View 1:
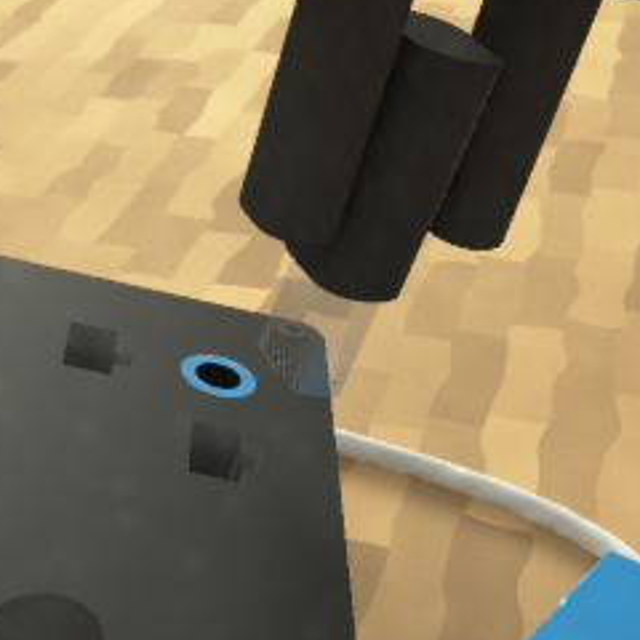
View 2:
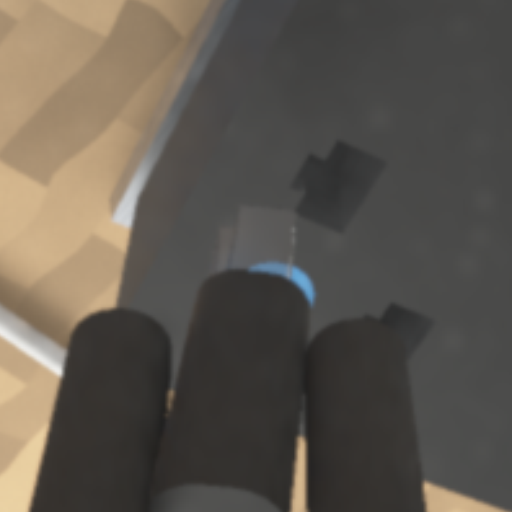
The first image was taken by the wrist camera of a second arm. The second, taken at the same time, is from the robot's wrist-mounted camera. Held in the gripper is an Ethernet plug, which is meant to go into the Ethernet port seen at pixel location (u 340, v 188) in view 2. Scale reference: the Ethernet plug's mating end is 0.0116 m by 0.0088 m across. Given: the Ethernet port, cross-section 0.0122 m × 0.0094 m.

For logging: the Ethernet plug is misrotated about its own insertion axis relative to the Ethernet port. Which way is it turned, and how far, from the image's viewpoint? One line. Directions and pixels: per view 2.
counterclockwise 23 degrees
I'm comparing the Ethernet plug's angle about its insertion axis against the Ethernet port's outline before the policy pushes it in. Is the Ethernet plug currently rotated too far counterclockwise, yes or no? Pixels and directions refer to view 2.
Yes.
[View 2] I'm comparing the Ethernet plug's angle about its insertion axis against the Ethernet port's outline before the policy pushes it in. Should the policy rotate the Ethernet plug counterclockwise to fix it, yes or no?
No.
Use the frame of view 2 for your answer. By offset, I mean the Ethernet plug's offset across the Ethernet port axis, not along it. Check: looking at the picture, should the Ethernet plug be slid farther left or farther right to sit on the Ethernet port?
Farther right
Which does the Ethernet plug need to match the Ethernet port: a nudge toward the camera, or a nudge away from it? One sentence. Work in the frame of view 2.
It needs a nudge toward the camera.
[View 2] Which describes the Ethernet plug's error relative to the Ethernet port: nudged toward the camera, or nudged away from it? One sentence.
It's nudged away from the camera.
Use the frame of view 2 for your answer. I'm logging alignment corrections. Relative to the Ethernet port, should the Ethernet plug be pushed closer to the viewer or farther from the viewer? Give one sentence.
It should be pushed closer to the viewer.
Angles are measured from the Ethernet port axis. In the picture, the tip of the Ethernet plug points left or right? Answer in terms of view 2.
right
